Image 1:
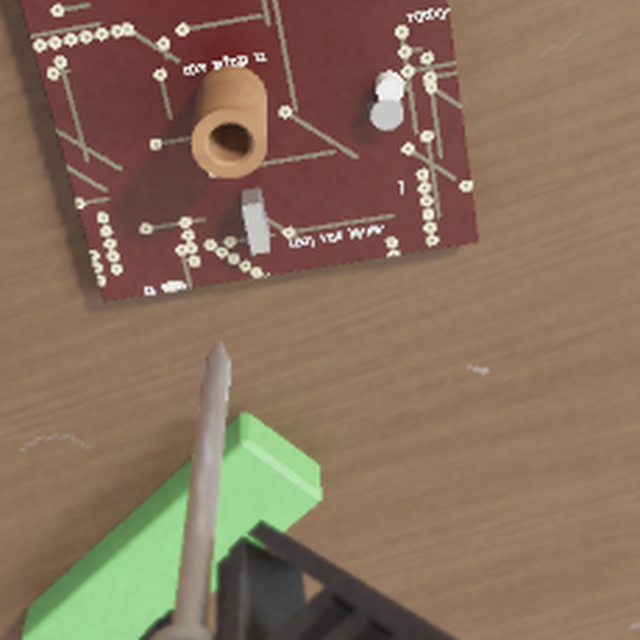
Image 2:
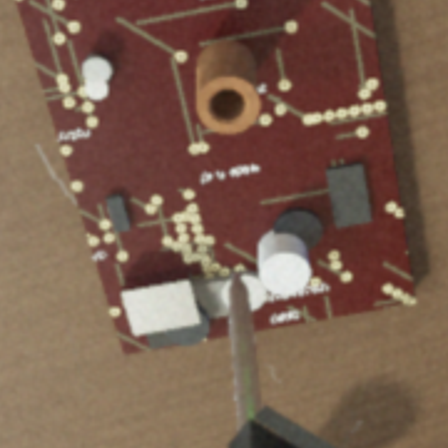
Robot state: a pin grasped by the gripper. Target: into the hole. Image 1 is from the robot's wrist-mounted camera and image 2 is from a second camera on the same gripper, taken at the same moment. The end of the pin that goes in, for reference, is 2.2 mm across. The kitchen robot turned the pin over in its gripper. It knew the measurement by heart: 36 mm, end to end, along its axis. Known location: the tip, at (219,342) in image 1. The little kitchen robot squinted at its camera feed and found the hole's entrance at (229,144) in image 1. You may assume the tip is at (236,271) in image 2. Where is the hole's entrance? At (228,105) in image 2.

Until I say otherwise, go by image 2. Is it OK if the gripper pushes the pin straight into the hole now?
Yes. It's lined up and straight, so guide it straight in.
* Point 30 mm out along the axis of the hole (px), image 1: (222,282)
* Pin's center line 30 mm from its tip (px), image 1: (192,597)
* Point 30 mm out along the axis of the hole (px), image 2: (234,222)
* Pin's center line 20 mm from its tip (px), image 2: (249,410)
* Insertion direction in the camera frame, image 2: [-0.03, -0.43, 0.90]
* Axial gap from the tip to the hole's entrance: 39.6 mm
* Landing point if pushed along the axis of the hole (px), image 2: (228,105)
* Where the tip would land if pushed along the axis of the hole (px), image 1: (229,144)
